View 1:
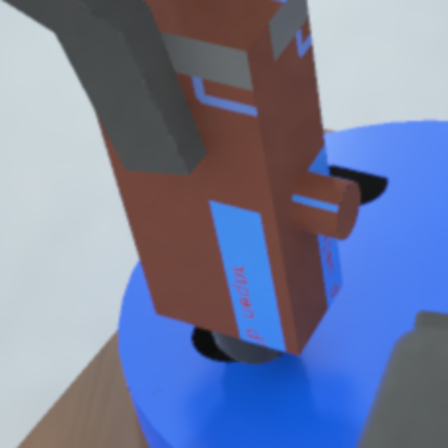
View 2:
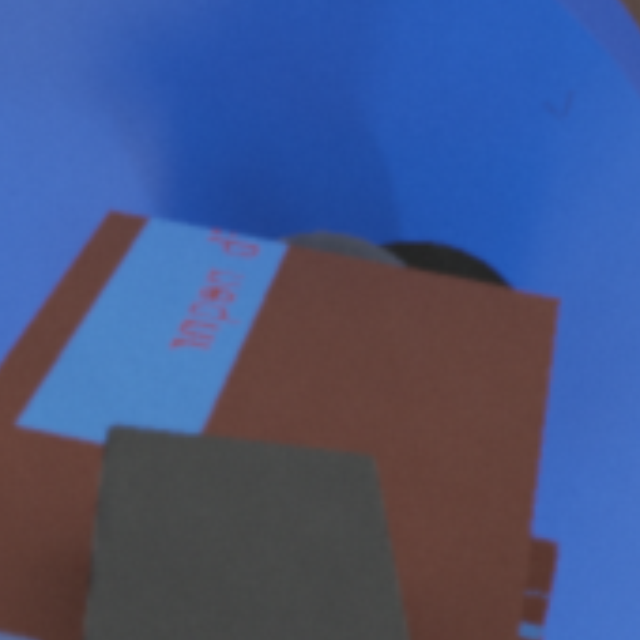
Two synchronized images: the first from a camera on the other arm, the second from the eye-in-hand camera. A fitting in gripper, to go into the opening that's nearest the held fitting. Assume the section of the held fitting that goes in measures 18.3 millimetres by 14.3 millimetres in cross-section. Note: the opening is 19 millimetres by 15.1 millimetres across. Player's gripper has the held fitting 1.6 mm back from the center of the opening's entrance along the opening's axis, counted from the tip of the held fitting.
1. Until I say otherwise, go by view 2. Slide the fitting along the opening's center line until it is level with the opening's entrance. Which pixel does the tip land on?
(333, 319)
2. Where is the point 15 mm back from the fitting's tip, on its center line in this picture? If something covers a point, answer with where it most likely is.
(301, 406)
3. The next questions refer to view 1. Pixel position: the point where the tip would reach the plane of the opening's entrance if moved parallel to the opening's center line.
(259, 344)
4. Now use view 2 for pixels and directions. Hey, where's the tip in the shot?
(331, 328)
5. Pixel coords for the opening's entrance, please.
(415, 349)
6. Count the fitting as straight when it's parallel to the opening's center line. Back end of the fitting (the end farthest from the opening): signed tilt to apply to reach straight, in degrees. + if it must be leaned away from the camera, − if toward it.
3°
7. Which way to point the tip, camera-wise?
Toward the camera.
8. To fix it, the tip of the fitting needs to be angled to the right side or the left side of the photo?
It needs to be angled to the left side.
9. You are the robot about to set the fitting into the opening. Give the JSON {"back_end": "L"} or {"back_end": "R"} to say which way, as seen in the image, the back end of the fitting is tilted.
{"back_end": "L"}
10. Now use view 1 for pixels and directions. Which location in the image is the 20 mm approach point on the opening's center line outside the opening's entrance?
(217, 259)
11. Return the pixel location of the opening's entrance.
(234, 332)
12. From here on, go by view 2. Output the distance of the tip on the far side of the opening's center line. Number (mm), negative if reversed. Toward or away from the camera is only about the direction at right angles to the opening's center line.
-1.2
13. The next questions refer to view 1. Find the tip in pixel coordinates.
(258, 338)
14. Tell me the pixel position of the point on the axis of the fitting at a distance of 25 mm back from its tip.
(239, 250)
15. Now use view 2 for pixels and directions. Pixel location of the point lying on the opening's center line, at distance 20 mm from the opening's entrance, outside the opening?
(394, 474)
